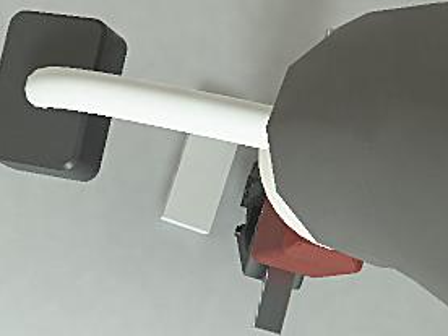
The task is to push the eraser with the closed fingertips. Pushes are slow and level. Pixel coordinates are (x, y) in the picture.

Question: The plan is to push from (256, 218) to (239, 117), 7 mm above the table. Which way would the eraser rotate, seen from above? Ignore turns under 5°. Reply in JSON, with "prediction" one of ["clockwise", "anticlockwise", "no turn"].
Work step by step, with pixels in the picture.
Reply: In the picture, it goes mostly up.
The center of mass is at (202, 168).
The push's line passes right of the center of mass.
Pushing up, right of the center of mass, turns it counterclockwise.
Answer: {"prediction": "anticlockwise"}
